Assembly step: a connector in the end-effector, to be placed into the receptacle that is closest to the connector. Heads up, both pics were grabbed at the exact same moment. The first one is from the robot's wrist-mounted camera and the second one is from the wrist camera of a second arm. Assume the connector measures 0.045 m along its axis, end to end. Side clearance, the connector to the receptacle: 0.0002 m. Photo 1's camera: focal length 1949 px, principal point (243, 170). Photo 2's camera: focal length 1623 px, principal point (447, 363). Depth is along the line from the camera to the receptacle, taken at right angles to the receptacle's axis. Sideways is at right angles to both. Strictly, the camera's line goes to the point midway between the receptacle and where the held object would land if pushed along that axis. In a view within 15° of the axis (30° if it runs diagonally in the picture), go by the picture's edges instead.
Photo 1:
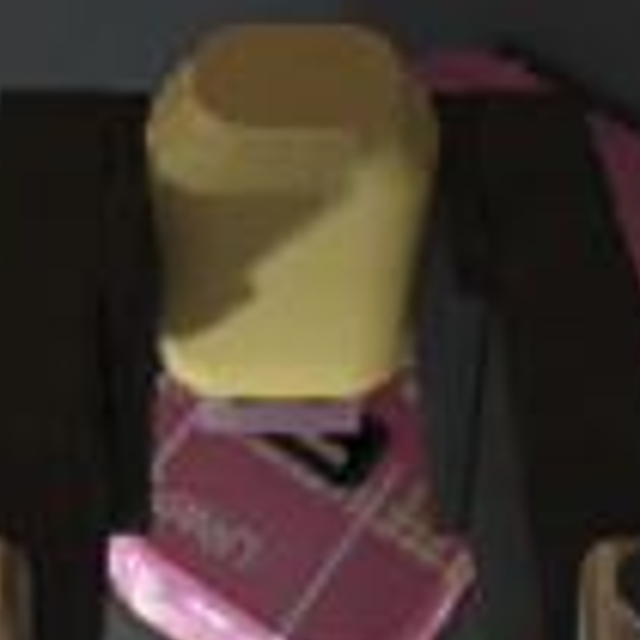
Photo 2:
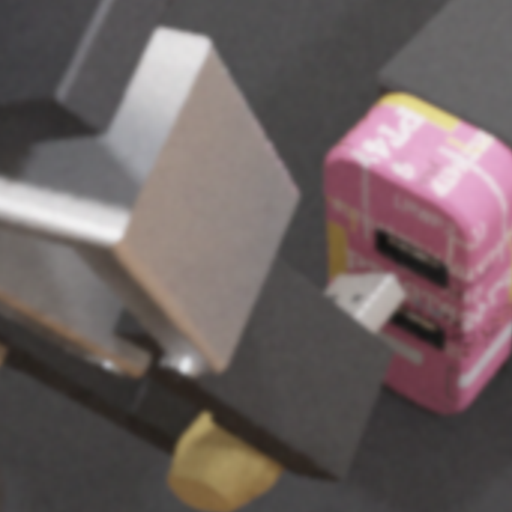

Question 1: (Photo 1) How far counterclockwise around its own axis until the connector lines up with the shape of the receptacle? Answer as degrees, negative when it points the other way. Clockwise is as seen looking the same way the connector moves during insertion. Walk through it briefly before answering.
Across its tip, its midline runs from (199, 404) to (358, 405)
Matched to the receptacle, that would run from (213, 363) to (345, 447)
So it's rolled about 35° counterclockwise
So: -35
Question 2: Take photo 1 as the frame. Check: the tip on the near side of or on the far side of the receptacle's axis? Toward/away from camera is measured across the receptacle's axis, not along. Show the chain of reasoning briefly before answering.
Photo 1: tip at (278, 405), receptacle at (301, 416)
Photo 2: tip at (372, 284), receptacle at (411, 258)
Let g be the gap along the axis, d the offset away from photo 1's camera, and s the offset to the right in photo 1
s ≈ -1.9 mm
In photo 1 it looks 0.5 mm out along the axis: 0.38 g + 0.92 d + 0.01 s = 0.5
In photo 2 it looks 7.0 mm out along the axis: 0.85 g + 0.34 d + 0.41 s = 7.0
Solving: g = 10.7 mm, d = -3.9 mm
So: Near side
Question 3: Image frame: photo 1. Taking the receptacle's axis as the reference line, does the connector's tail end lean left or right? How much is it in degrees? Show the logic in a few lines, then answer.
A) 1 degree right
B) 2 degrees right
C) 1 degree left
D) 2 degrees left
Tip at (278, 405)
30 mm back along its center line: (289, 206)
If it were straight, that would be at (303, 218)
The difference has a component of 15.8 px left
At about 16.07 px/mm, that's 15.8 / 16.07 = 1.0 mm
Its tail end leans asin(1.0 / 30) = 2° that way, so its tip points right
So: D
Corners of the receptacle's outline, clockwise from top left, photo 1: (255, 352), (382, 434), (348, 481), (221, 397)
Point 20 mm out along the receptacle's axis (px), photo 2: (337, 340)
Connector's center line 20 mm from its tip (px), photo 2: (299, 373)
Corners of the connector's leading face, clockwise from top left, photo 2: (339, 273), (392, 273), (407, 295), (353, 295)
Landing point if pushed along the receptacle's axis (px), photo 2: (411, 241)
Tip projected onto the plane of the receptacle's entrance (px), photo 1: (271, 456)
